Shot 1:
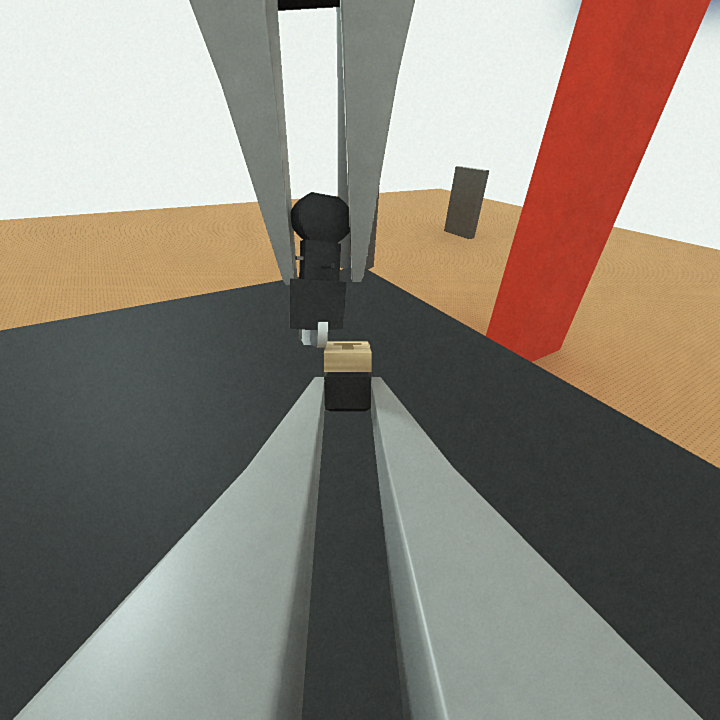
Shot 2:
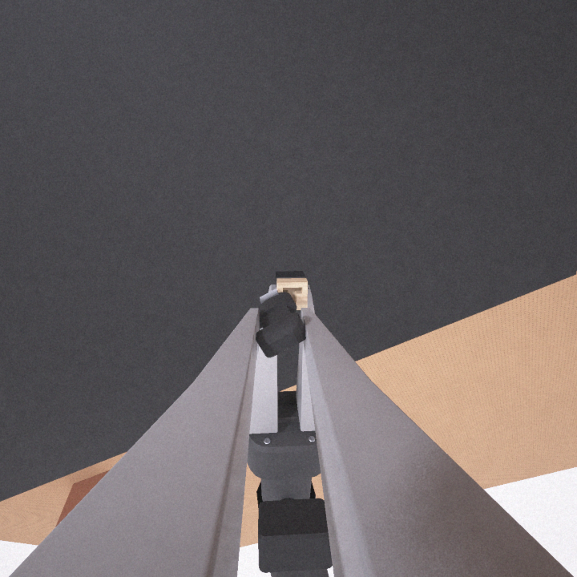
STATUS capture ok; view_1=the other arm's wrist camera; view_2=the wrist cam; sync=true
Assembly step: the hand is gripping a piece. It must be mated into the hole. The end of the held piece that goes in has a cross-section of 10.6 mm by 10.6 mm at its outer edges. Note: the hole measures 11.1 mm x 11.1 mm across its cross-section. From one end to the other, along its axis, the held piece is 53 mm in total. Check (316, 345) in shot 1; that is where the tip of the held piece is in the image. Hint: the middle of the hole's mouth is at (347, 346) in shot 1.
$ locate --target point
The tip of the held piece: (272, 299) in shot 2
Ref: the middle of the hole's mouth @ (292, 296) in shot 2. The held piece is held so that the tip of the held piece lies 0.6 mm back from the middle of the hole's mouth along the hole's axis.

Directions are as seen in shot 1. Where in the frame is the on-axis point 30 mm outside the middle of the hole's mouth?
(347, 265)

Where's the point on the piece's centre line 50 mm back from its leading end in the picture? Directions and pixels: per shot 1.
(322, 205)

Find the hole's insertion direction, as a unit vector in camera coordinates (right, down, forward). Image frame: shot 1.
[0.00, 0.97, 0.26]

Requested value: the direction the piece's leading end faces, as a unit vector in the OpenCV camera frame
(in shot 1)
[-0.06, 0.98, 0.20]

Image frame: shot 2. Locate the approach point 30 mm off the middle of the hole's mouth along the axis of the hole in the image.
(298, 320)

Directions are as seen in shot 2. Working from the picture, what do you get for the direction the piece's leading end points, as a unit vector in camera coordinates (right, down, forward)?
[-0.11, -0.28, 0.95]

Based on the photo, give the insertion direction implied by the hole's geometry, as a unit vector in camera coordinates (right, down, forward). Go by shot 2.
[-0.05, -0.34, 0.94]

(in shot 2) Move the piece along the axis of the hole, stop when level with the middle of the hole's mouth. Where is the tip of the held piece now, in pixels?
(272, 299)

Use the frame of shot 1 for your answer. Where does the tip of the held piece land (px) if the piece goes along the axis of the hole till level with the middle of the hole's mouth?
(316, 347)

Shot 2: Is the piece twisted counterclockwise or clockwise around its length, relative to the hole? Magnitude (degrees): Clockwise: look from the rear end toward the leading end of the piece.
counterclockwise, 27 deg

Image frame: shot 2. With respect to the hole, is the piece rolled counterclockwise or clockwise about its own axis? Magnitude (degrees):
counterclockwise, 27 deg

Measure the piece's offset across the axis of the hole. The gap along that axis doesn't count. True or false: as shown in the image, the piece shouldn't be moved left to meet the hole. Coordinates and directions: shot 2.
True

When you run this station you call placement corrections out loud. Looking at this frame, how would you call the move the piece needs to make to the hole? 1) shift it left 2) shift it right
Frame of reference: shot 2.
2

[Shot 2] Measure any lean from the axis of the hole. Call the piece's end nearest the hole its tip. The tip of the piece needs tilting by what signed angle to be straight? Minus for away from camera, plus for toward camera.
+3°

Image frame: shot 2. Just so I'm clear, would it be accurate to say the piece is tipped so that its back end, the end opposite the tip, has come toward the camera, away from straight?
Yes

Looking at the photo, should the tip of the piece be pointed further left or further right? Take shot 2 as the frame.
It should be pointed further right.

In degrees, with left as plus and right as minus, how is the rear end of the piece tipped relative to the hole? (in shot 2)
-4°
